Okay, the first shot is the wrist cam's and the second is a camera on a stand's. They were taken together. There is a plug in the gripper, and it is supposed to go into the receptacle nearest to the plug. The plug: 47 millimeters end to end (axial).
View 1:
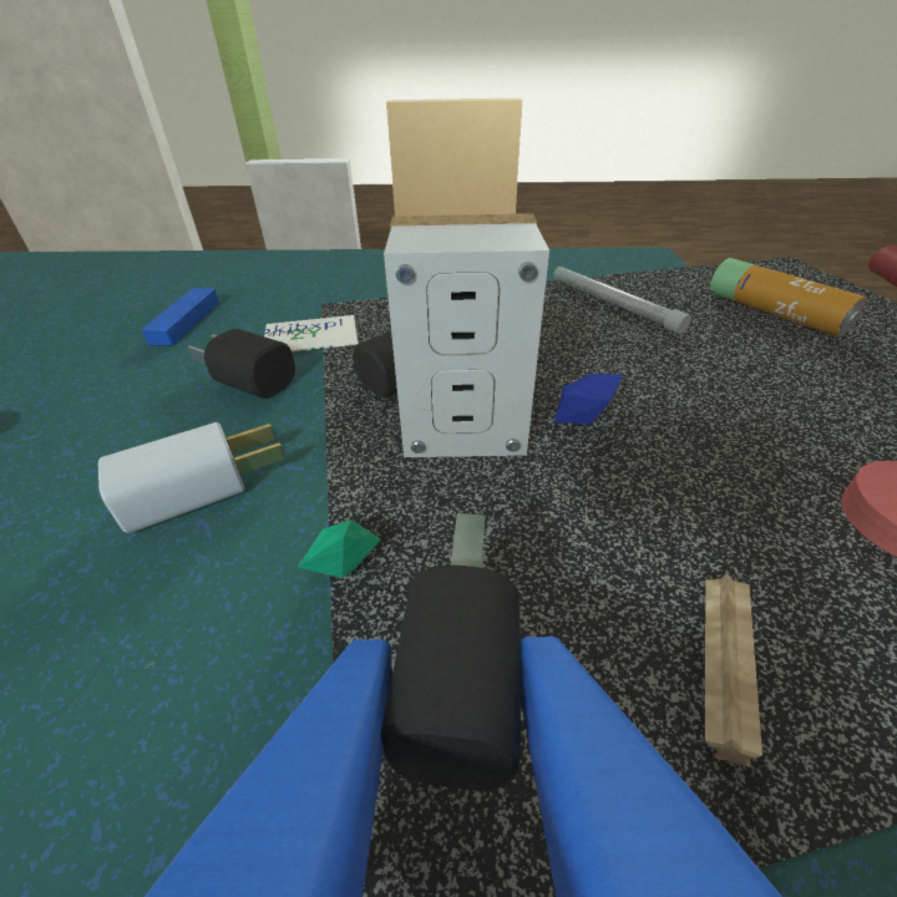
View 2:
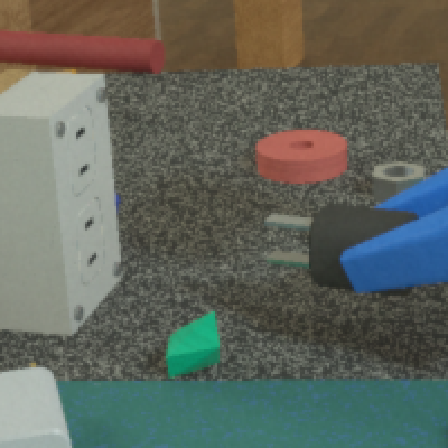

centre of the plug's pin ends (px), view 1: (470, 533)
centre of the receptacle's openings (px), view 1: (462, 403)
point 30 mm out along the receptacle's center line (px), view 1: (466, 462)
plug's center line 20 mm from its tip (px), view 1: (463, 610)
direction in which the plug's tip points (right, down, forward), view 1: [0.11, -0.62, 0.77]
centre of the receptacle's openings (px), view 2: (90, 241)
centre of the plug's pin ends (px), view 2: (268, 238)
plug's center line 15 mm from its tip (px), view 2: (312, 243)
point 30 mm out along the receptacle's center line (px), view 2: (176, 247)
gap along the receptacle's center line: 61.4 mm
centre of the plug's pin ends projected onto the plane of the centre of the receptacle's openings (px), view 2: (89, 225)
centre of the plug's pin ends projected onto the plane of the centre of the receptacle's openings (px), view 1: (462, 389)
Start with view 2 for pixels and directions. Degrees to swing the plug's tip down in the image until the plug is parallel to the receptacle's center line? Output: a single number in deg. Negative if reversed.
2.6
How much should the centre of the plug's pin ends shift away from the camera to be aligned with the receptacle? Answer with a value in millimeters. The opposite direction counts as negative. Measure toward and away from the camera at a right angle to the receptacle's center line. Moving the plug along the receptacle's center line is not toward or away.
2.4
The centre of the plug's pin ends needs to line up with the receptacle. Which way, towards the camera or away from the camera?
away
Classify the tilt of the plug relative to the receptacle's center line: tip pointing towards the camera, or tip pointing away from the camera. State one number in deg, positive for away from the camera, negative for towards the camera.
6.2
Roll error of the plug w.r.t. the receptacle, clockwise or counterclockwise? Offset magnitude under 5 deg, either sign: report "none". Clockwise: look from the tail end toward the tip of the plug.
none
